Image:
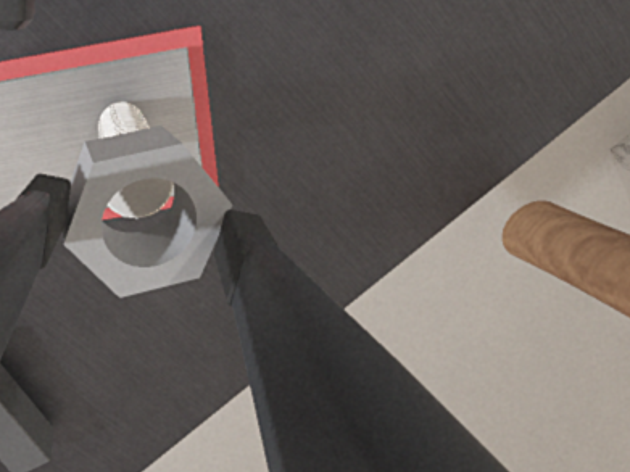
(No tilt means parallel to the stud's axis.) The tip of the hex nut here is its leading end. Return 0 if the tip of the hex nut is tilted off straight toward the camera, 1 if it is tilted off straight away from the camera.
0
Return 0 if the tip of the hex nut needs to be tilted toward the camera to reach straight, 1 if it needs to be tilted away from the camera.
1
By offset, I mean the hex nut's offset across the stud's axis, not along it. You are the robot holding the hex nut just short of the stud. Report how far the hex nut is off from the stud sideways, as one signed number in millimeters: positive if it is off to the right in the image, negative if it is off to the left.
-1.5 mm
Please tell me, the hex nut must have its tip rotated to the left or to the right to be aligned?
To the right.
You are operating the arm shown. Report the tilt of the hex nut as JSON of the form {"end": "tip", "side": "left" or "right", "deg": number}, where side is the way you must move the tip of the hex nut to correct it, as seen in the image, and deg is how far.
{"end": "tip", "side": "right", "deg": 7}
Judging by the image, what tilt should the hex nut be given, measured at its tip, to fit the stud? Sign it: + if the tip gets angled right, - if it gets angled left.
7°
